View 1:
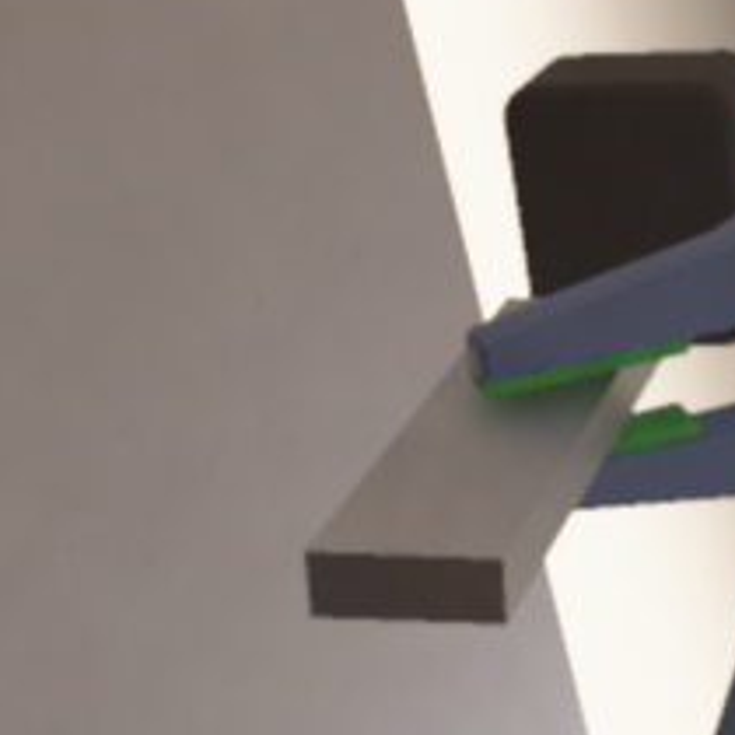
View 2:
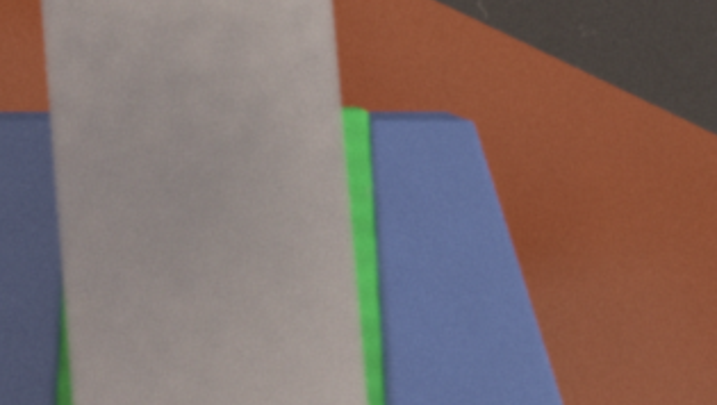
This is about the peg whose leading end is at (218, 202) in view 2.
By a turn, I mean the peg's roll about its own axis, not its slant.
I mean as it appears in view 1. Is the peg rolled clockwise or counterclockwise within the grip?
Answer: Clockwise
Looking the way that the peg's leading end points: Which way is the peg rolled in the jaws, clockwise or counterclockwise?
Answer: Counterclockwise
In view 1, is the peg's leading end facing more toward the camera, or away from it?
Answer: Toward
